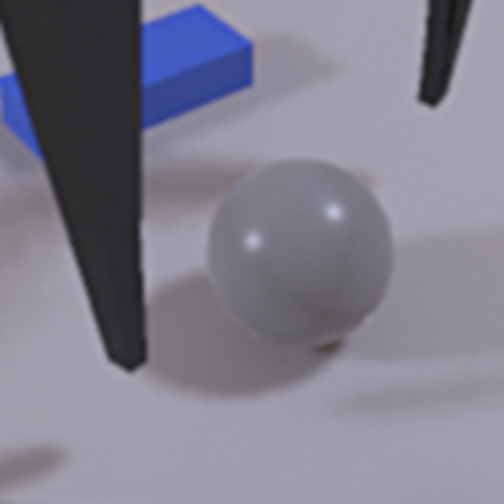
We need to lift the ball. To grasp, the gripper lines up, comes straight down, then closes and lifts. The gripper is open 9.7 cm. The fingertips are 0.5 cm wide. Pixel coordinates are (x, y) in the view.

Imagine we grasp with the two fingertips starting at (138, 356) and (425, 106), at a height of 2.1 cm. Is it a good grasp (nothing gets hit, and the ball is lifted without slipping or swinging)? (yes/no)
yes
